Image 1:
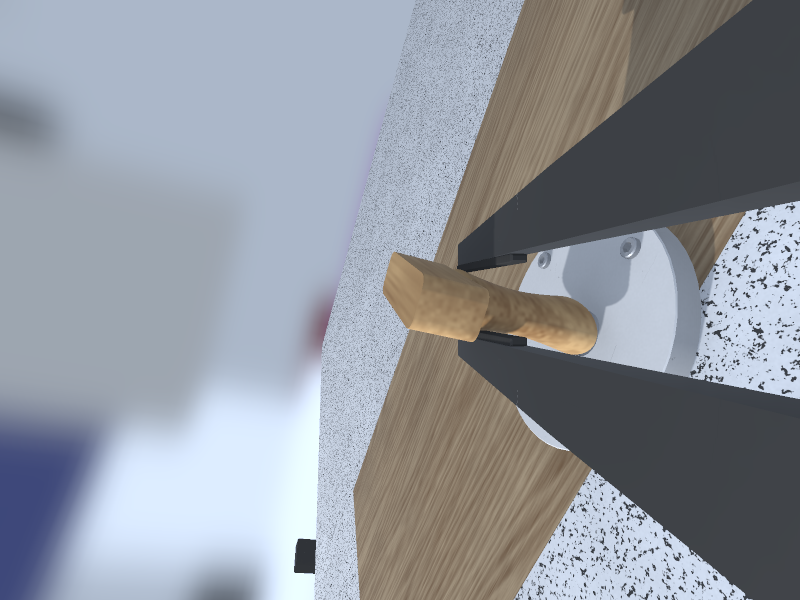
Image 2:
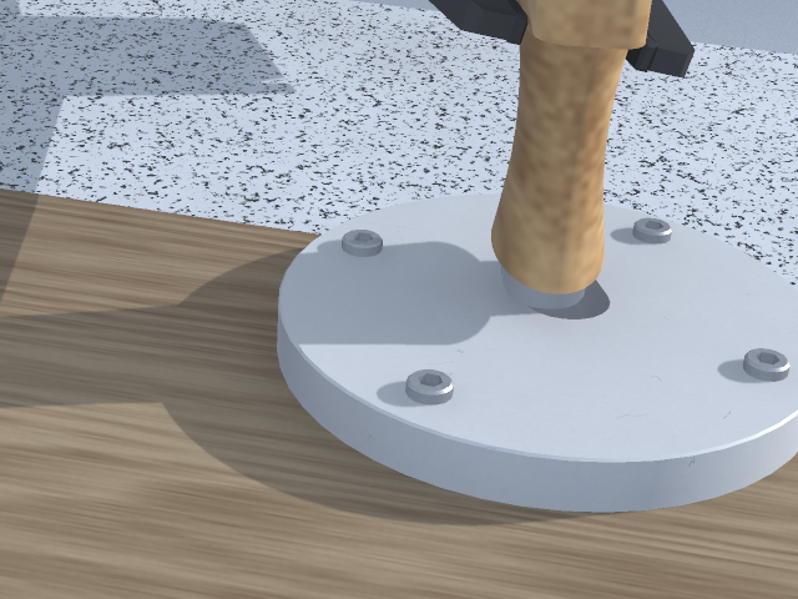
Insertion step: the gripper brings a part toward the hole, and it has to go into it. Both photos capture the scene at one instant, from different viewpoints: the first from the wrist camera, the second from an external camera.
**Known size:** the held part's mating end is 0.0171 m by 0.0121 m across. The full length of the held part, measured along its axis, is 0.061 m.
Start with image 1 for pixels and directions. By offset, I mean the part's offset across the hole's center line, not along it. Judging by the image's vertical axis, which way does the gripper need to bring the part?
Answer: Down
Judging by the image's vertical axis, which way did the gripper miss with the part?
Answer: Up
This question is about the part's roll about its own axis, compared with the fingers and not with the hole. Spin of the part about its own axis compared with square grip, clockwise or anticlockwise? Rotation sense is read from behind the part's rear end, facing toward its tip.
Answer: Clockwise
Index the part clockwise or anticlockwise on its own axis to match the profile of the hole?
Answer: Anticlockwise
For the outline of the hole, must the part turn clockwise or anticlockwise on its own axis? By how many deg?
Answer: Anticlockwise, 14°
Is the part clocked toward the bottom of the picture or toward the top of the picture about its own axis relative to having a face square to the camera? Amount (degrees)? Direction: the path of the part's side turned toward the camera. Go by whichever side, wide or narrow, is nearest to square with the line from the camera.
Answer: Down, 9°
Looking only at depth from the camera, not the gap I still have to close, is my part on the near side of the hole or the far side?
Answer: It's on the near side.
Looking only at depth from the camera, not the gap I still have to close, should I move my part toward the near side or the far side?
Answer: Toward the far side.
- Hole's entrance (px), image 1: [577, 334]
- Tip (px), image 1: [581, 327]
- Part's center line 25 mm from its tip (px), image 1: [511, 311]
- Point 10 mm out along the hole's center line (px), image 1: [550, 328]
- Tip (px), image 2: [542, 282]
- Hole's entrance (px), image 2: [559, 289]
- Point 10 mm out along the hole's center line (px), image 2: [567, 228]
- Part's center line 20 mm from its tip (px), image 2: [557, 157]
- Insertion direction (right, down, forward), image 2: [-0.07, 0.88, 0.46]
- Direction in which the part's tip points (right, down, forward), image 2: [-0.07, 0.88, 0.46]
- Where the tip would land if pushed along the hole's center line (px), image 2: [542, 285]
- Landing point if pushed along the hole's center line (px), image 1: [582, 328]
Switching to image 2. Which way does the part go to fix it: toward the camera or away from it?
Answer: Toward the camera, 0.7 mm.
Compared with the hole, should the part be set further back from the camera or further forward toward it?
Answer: Further forward
